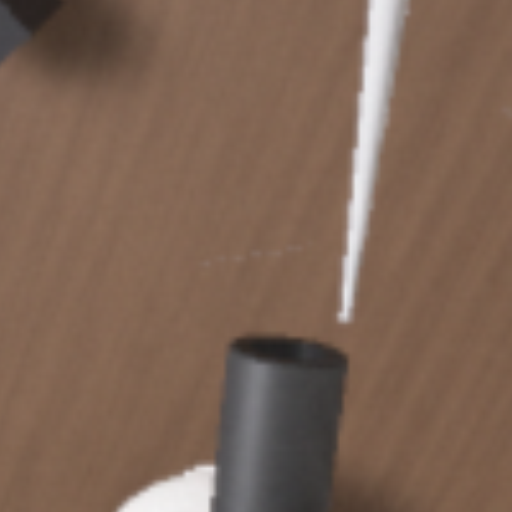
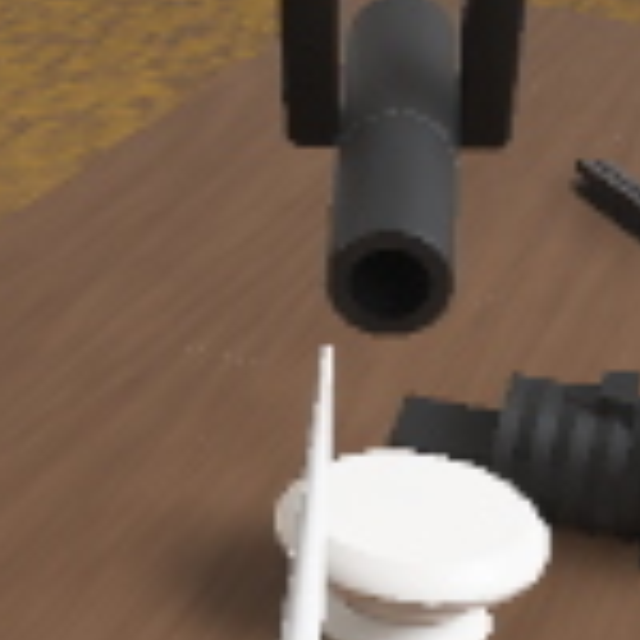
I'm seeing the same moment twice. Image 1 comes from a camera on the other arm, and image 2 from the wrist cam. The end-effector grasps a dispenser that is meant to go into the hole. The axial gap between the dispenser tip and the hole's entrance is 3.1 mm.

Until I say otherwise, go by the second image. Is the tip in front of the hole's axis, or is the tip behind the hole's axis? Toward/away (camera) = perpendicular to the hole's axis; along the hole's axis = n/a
behind
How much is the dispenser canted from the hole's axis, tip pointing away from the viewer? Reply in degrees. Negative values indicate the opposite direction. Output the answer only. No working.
-18
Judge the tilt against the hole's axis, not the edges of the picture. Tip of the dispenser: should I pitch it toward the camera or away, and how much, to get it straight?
Away, 18°
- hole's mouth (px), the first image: [288, 349]
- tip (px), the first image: [345, 319]
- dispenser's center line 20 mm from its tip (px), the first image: [366, 165]
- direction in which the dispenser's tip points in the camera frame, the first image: [-0.14, 0.99, -0.03]
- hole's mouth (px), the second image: [389, 284]
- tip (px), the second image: [327, 348]
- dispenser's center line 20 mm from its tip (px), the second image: [314, 496]
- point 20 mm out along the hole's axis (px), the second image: [383, 394]
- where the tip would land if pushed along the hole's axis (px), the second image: [329, 332]
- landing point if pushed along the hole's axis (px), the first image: [342, 343]
